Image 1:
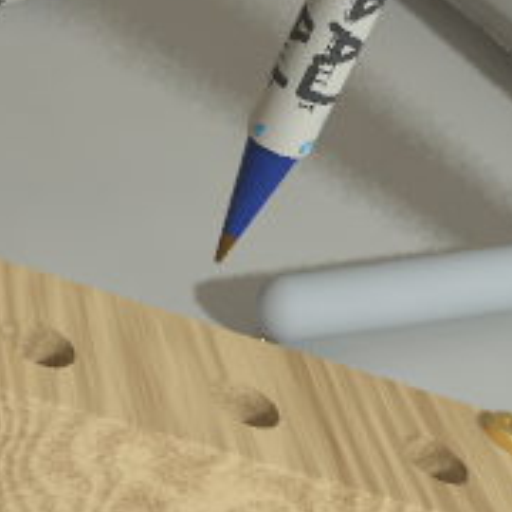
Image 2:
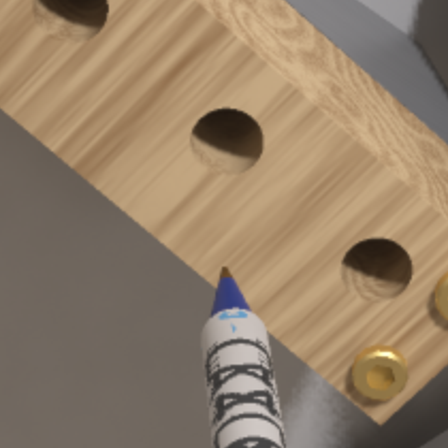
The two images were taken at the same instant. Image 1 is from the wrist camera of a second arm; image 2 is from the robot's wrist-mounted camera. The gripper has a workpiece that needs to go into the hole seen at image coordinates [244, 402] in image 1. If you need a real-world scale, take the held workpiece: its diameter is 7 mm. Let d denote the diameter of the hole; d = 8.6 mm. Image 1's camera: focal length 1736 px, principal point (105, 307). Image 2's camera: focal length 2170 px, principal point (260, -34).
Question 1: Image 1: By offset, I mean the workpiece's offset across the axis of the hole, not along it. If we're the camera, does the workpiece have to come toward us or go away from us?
toward us
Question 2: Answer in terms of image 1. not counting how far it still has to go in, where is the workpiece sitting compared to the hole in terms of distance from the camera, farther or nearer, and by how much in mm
farther, 4 mm
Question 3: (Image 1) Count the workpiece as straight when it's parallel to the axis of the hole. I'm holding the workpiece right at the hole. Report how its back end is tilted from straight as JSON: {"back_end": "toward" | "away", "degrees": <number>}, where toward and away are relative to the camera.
{"back_end": "toward", "degrees": 4}
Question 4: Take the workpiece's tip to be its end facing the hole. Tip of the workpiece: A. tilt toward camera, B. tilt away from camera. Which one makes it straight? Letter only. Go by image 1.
A
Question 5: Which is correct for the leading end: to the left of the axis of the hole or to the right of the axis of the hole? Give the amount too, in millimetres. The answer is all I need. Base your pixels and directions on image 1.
10 mm left
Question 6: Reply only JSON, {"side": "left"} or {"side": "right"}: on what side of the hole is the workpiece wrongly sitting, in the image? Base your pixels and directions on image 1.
{"side": "left"}
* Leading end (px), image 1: (216, 261)
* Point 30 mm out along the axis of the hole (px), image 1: (376, 170)
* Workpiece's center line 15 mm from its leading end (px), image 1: (273, 145)
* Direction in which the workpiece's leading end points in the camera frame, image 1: [-0.36, 0.78, 0.51]
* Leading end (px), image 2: (224, 269)
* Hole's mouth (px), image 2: (227, 142)
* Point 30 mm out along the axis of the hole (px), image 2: (223, 260)
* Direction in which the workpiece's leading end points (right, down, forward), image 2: [-0.08, -0.33, 0.94]
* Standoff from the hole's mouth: 11 mm
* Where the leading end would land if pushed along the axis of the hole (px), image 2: (226, 225)
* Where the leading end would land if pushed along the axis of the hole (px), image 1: (172, 343)
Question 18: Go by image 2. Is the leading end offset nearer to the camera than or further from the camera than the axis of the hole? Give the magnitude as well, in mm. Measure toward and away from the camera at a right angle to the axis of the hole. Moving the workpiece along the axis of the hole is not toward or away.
11 mm further
